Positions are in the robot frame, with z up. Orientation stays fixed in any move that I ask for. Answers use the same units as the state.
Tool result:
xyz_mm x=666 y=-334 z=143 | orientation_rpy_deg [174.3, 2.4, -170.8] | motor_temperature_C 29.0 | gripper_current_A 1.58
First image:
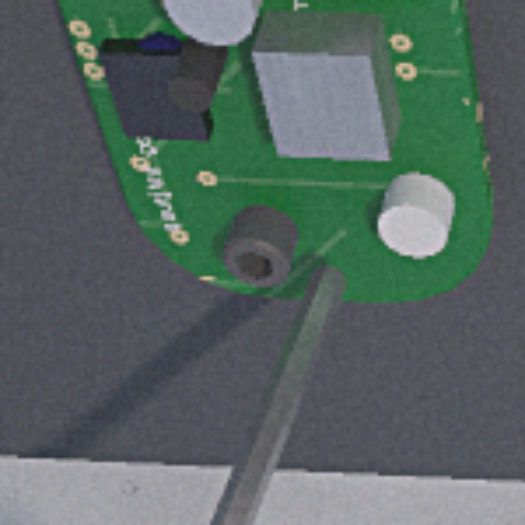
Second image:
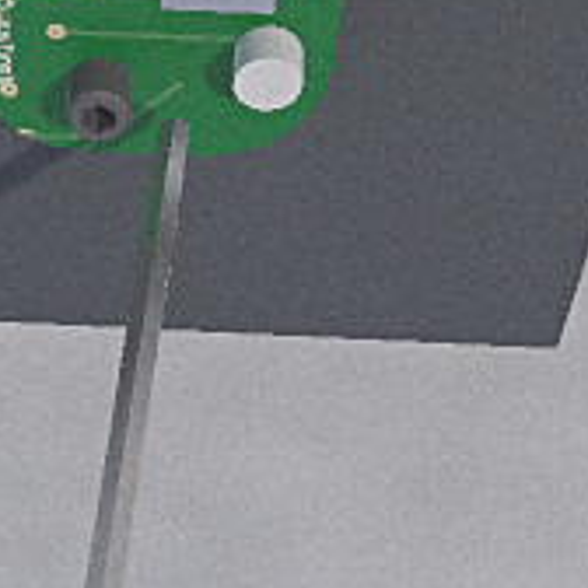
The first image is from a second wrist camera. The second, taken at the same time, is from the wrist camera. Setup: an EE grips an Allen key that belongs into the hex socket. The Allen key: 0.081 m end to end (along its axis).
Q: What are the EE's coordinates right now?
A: x=666 y=-334 z=143
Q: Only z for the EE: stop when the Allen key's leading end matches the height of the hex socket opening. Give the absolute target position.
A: x=666 y=-334 z=143
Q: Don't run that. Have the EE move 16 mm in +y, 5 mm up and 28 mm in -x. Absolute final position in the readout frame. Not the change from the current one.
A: x=638 y=-318 z=148
